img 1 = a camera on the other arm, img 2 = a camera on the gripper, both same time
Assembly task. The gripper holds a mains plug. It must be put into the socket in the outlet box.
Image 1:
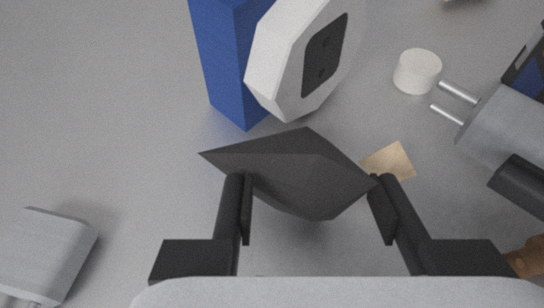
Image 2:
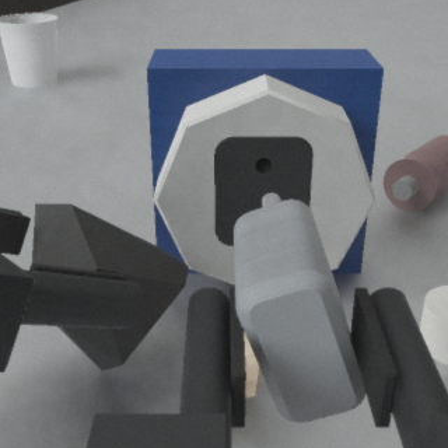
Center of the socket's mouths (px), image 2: [262, 193]

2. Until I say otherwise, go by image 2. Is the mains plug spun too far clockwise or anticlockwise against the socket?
anticlockwise

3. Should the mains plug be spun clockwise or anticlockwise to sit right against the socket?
clockwise

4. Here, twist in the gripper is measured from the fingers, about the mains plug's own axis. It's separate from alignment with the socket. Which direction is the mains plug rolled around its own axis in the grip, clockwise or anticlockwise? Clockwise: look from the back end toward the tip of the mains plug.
Anticlockwise
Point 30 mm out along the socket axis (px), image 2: [268, 236]
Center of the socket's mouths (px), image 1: [323, 58]
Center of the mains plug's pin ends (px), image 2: [283, 234]

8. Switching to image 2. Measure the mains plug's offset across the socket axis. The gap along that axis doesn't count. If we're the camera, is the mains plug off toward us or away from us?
toward us

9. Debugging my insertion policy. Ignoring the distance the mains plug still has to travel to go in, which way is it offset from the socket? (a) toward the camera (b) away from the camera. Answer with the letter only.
a
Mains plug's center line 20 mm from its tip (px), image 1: [483, 122]

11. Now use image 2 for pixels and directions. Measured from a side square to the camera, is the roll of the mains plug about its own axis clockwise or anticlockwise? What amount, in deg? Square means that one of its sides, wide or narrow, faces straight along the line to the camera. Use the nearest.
9° anticlockwise
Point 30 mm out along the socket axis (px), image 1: [376, 90]
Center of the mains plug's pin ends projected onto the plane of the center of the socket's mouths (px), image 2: [270, 158]
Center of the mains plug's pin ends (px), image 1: [434, 94]
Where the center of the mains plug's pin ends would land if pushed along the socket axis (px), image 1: [329, 35]
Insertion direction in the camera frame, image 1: [-0.72, -0.58, 0.39]
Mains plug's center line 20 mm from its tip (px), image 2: [290, 276]
